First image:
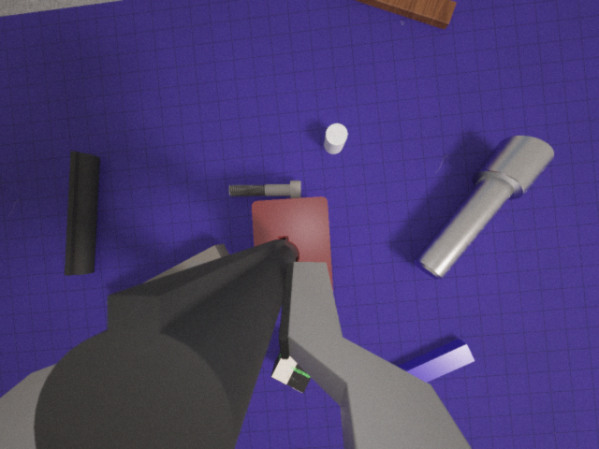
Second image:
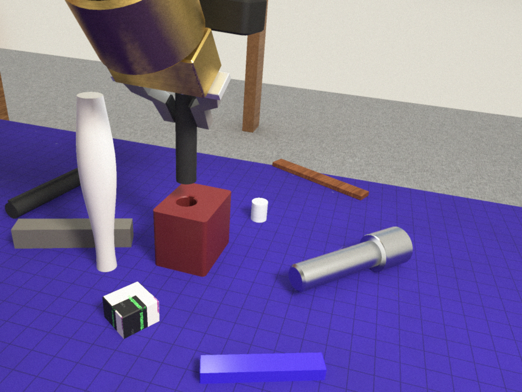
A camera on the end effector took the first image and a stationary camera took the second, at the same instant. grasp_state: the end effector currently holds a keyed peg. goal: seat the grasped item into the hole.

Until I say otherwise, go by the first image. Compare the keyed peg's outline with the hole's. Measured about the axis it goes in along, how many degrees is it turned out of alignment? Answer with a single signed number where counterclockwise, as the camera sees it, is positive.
-4 degrees
